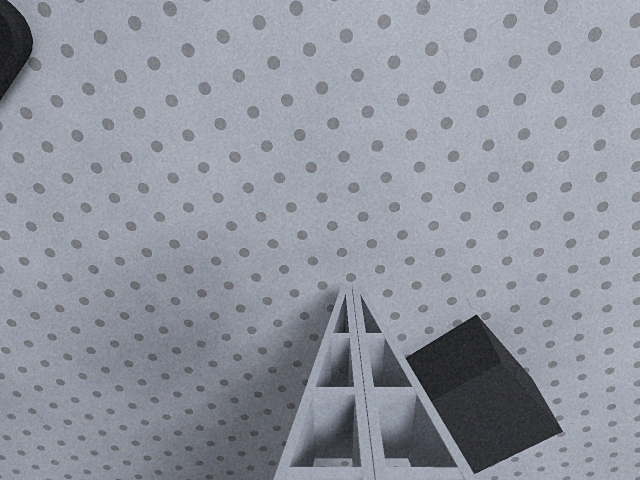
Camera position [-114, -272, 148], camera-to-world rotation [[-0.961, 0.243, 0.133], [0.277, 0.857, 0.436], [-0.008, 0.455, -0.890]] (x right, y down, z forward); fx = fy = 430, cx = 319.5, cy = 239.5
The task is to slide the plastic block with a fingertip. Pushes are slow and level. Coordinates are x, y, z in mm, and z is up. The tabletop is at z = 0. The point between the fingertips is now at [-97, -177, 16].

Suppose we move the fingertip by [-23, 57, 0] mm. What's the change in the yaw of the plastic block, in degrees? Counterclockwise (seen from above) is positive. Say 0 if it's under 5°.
29

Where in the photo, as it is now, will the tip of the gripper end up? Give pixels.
[437, 400]
